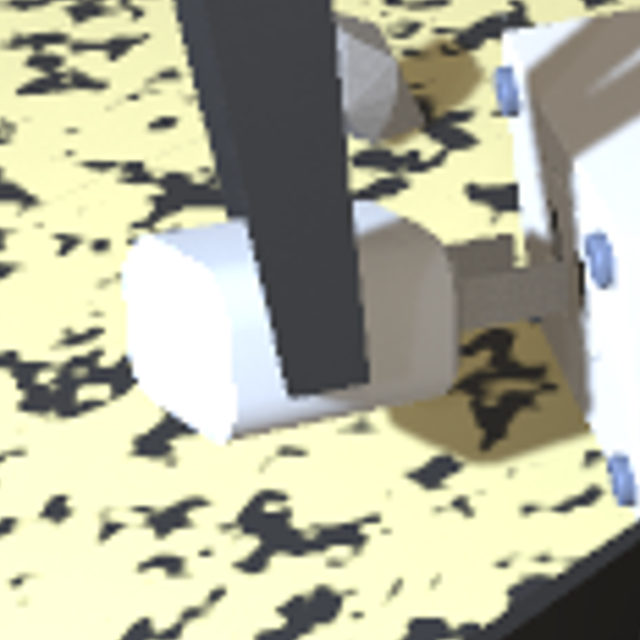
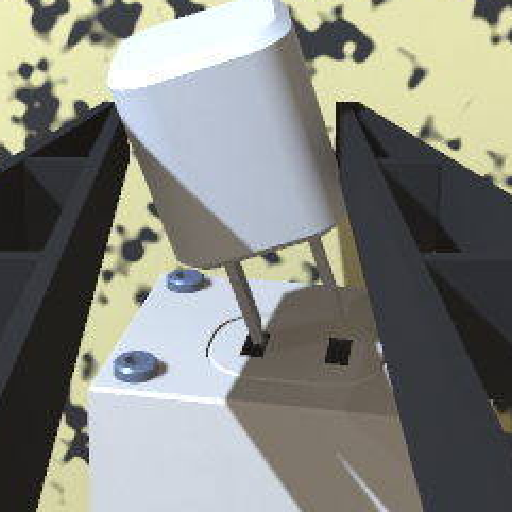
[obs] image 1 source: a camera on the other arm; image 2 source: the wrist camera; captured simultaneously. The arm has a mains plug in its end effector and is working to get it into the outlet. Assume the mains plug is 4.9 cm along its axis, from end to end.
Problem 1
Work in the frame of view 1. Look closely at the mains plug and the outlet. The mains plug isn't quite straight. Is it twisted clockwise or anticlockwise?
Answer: anticlockwise
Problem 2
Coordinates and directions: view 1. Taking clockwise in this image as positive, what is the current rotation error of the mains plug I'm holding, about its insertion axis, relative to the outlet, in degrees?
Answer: -11°
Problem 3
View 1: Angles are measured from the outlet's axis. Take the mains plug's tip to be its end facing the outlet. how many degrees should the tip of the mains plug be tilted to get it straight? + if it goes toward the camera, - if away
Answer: +20°
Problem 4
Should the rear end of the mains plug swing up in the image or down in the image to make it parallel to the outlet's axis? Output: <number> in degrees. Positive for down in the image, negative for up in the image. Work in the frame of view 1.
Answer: 1
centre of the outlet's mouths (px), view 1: x=569, y=258
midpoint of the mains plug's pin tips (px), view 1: x=540, y=271
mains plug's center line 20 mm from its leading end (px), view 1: x=395, y=298
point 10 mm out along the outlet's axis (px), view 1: x=490, y=275
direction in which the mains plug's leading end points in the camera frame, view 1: [0.79, -0.20, 0.58]
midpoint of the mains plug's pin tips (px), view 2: x=298, y=321
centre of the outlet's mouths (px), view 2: x=296, y=347
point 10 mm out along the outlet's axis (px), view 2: x=298, y=286
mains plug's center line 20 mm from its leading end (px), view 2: x=258, y=210
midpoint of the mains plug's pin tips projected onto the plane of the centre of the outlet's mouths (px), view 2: x=297, y=344
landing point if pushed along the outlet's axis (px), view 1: x=569, y=265
